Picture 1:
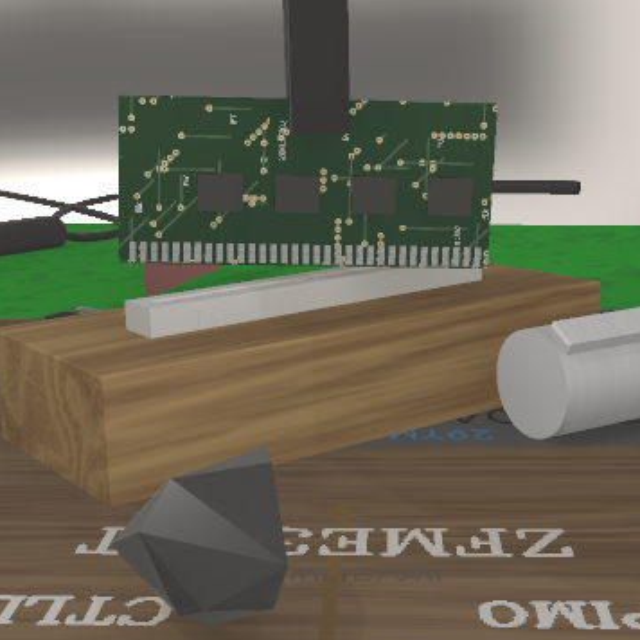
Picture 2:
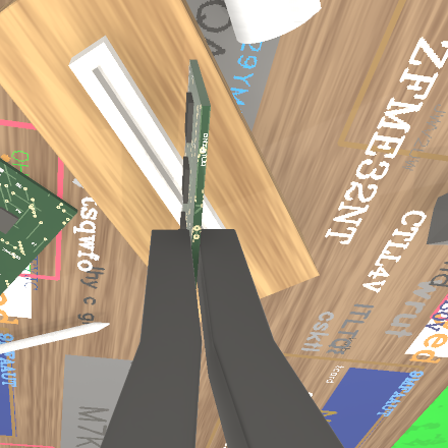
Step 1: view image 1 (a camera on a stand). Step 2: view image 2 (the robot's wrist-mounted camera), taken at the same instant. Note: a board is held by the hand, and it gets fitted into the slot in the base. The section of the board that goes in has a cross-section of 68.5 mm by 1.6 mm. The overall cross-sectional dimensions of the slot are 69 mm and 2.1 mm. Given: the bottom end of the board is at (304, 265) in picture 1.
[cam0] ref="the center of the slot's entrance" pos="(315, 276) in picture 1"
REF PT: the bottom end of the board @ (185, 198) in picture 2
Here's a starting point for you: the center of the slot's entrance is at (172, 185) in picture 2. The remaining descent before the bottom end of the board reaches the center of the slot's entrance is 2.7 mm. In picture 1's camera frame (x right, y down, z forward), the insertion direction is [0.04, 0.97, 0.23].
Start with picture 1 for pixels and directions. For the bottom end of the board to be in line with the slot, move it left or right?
right
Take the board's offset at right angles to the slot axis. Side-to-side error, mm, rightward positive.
-2.2 mm
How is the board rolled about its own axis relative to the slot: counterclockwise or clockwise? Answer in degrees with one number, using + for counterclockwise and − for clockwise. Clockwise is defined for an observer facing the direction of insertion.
-31
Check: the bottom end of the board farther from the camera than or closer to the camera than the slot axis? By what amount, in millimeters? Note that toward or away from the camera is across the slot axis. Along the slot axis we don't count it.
3.4 mm closer
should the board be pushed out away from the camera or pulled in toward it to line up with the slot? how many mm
pushed out away from the camera, 3.4 mm
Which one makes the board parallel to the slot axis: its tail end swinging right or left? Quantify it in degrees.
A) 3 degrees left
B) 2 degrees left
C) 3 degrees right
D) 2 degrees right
A
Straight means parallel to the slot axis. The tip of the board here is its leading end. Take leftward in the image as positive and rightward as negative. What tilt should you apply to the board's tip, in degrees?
-3°
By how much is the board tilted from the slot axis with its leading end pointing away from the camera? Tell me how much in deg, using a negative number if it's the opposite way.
-1
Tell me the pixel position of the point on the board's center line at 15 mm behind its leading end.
(306, 184)
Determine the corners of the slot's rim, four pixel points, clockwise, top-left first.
(156, 300), (446, 254), (453, 255), (162, 301)
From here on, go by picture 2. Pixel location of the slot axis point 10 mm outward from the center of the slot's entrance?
(174, 206)
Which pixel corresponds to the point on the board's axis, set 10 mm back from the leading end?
(187, 219)
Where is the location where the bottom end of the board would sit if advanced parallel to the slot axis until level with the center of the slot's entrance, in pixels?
(184, 193)
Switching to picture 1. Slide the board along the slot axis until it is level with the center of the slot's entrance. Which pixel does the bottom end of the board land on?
(304, 279)
